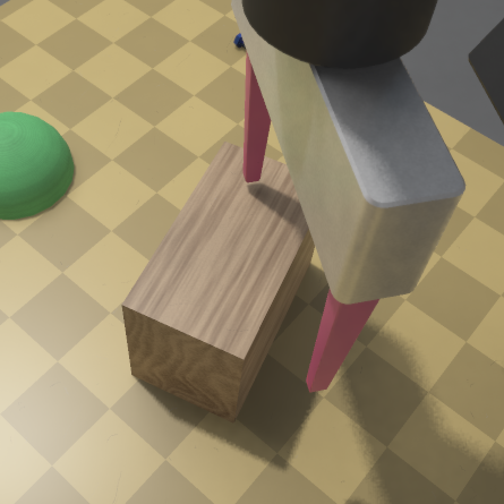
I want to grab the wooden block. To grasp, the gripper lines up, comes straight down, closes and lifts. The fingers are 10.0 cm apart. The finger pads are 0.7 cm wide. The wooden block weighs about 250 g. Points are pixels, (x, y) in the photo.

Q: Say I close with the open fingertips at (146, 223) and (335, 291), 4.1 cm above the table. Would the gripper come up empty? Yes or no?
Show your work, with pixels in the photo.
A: Way in: clear.
The fingers overlap it by 3.1 cm from their tips.
Width at the pads: 5.6 cm
Once gripped, the pads press on it head-on.
Weight: about 250 g
Center of mass: (229, 280), 1.2 cm horizontally from the middle of where it's gripped
The pads can hold that.
Answer: No
